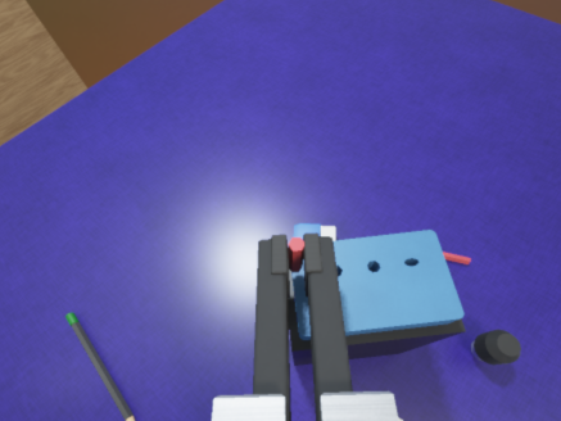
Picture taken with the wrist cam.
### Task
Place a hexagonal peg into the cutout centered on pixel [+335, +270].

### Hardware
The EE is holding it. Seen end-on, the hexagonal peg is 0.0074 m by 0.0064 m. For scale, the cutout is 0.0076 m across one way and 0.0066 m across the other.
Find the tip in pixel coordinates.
x=295, y=266
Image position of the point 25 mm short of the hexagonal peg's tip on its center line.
x=296, y=244
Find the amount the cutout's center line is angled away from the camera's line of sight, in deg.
23°
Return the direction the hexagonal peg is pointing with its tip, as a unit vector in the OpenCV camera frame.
[0.01, 0.38, 0.92]
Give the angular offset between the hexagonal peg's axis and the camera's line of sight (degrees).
23°
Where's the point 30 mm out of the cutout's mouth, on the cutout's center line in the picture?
x=343, y=245
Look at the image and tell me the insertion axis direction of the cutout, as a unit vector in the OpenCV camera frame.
[0.05, 0.38, 0.92]
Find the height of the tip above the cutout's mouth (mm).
8.2 mm
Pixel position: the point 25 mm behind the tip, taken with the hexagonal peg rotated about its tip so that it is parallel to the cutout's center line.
x=294, y=244
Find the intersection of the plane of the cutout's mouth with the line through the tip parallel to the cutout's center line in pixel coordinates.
x=295, y=272
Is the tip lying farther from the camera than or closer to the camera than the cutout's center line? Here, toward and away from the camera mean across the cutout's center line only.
closer
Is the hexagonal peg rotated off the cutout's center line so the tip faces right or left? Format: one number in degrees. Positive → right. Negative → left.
-2
